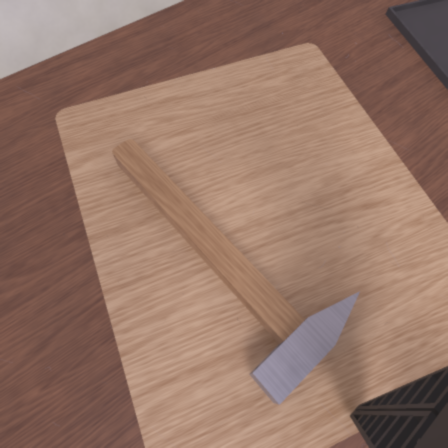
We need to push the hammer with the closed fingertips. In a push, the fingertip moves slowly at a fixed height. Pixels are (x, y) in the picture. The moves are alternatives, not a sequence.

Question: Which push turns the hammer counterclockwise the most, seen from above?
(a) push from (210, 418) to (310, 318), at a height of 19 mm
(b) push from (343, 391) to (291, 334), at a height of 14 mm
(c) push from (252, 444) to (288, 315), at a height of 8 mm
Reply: (a)
